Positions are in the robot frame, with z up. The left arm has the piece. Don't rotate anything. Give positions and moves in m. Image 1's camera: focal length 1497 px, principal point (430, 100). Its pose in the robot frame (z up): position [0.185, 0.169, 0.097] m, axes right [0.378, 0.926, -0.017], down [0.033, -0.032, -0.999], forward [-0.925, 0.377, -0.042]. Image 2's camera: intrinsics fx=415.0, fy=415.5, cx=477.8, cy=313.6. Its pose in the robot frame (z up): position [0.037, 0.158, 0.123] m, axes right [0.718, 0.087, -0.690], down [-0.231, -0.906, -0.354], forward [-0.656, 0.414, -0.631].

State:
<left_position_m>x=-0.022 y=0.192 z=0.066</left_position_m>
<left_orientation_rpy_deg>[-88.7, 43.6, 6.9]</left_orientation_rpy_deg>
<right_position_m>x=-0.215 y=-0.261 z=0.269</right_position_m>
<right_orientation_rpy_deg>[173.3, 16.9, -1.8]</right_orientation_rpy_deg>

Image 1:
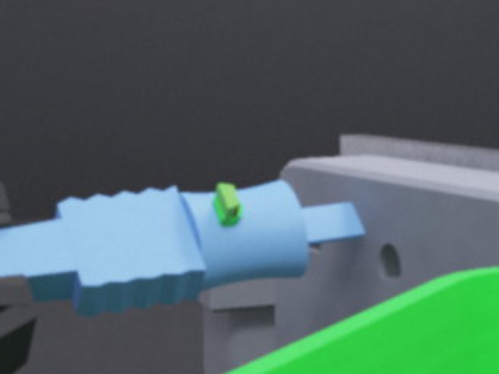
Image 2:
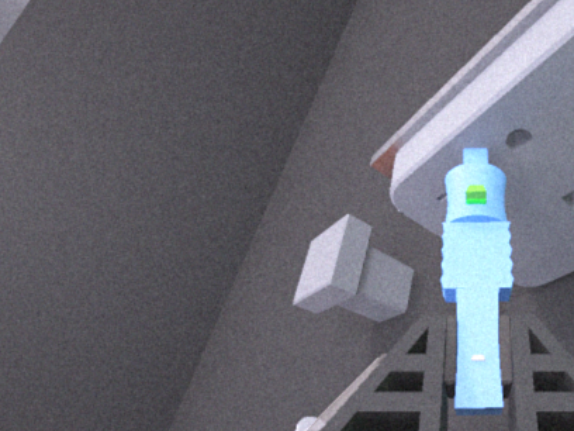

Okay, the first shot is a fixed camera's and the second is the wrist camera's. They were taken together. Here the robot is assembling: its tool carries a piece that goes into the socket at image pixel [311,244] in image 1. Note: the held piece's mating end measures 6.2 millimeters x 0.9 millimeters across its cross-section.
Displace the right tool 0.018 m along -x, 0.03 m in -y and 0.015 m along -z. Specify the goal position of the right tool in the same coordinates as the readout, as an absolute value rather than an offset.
x=-0.233 y=-0.291 z=0.254

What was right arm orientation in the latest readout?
[173.3, 16.9, -1.8]
